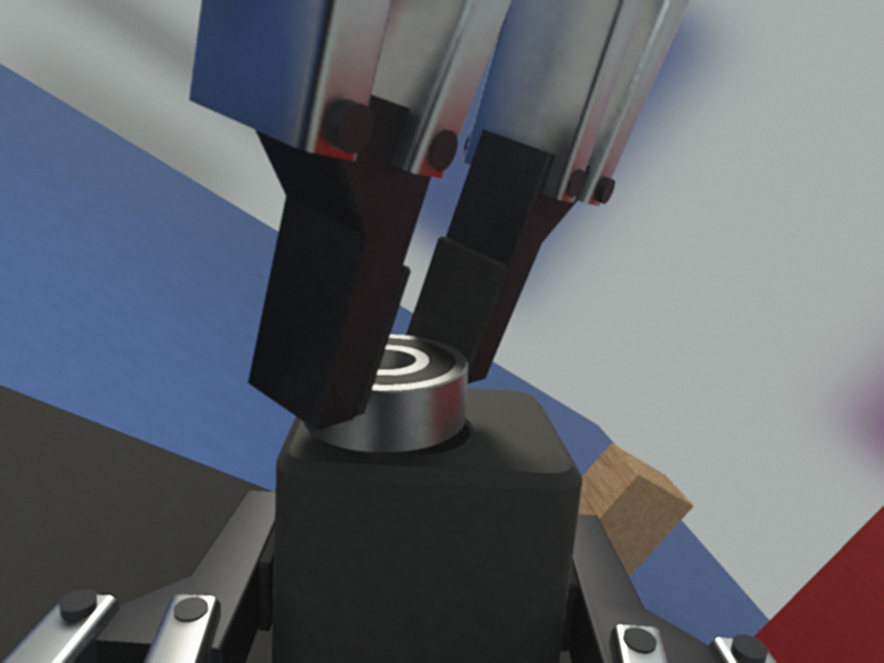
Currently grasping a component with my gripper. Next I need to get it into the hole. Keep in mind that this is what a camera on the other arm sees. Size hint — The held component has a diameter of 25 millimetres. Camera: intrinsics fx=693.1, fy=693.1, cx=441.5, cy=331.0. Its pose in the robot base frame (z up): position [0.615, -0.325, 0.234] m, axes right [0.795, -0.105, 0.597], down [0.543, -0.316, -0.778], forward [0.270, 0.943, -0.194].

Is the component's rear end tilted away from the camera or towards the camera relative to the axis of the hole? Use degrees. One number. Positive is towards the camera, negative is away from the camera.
4

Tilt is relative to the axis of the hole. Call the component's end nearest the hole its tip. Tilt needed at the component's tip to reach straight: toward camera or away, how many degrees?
Toward, 4°

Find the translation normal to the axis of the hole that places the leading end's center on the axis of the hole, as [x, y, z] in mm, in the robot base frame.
[2.0, 6.8, 0.5]

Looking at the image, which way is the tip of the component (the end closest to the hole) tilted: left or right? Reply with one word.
right

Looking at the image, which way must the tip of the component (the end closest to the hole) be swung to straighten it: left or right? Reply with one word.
left

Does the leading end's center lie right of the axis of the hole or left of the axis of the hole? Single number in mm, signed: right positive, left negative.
-1.6

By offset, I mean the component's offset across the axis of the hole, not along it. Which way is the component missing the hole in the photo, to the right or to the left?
It's missing it to the left.

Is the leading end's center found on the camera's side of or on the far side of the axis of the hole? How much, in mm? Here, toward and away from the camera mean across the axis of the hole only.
6.9 mm to the camera's side

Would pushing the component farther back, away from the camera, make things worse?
No

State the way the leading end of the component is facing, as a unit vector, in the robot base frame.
[0.57, -0.02, -0.82]

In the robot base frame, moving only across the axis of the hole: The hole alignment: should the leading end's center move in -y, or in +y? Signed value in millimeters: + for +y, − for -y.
6.8

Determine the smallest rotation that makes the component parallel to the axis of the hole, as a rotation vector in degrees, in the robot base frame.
[-3, 3, -2]

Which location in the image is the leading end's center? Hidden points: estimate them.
(384, 414)

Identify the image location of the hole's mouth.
(394, 423)

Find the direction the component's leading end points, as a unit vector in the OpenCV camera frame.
[-0.03, 0.95, 0.30]

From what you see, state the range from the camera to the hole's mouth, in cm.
11.6 cm

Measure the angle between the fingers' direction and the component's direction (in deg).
17

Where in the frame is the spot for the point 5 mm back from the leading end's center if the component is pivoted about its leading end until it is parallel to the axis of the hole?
(386, 383)

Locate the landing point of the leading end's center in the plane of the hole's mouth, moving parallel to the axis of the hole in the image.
(383, 439)
